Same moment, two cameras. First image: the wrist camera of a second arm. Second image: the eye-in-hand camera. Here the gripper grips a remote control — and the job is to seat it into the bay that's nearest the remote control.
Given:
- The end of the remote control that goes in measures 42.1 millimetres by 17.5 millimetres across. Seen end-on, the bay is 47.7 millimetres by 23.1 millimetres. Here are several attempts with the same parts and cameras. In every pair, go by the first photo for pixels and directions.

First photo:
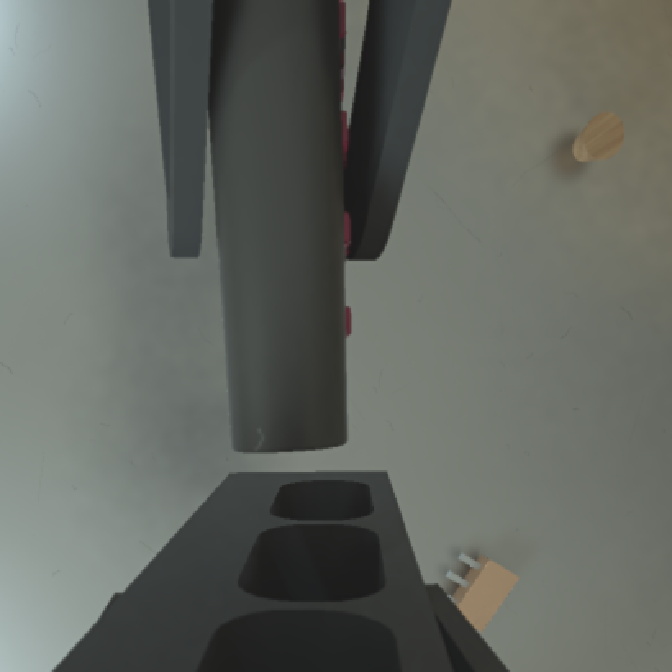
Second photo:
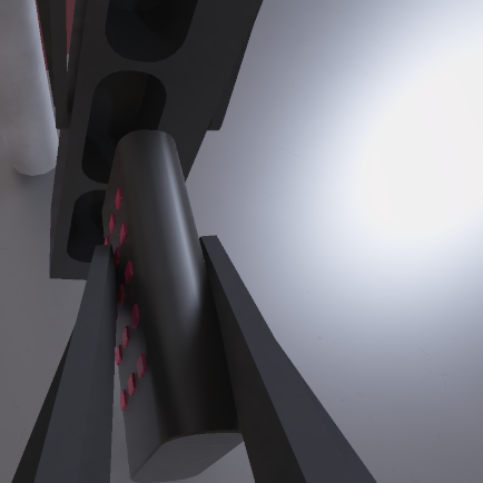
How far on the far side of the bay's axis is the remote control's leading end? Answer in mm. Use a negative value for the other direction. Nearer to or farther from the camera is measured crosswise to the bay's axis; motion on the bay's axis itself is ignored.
1.5
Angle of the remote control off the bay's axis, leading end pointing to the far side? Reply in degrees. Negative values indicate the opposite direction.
0
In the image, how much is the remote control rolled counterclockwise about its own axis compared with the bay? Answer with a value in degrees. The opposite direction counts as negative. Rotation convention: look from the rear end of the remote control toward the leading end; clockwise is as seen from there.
1
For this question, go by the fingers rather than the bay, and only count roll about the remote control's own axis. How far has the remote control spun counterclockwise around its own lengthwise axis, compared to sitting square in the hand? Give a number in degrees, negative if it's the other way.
-16
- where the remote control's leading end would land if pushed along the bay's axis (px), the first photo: (294, 553)

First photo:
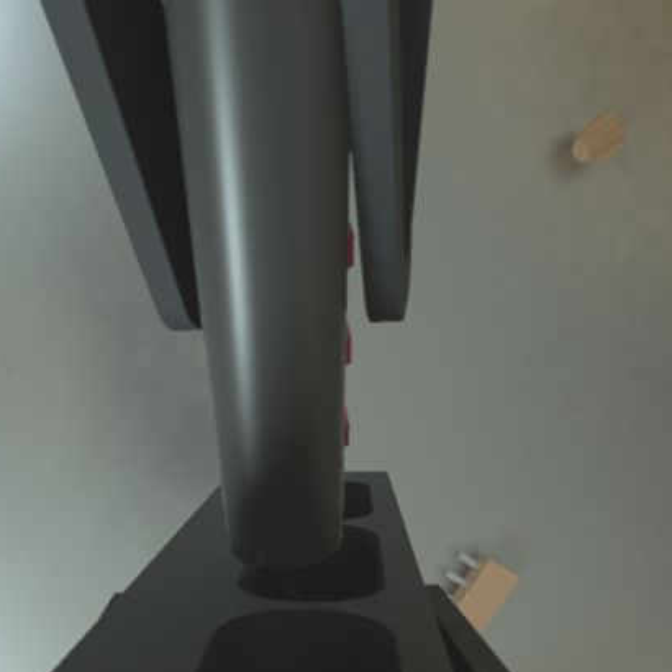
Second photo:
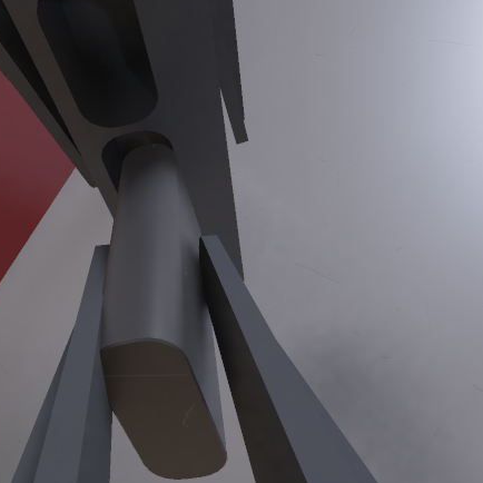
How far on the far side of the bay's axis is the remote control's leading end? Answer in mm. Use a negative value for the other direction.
-1.9
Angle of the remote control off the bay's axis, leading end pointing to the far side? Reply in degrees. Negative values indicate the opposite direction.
24
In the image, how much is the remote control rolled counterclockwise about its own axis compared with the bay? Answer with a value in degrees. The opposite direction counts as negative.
5
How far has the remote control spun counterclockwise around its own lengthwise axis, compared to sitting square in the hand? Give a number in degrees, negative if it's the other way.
14
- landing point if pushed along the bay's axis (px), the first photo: (283, 559)
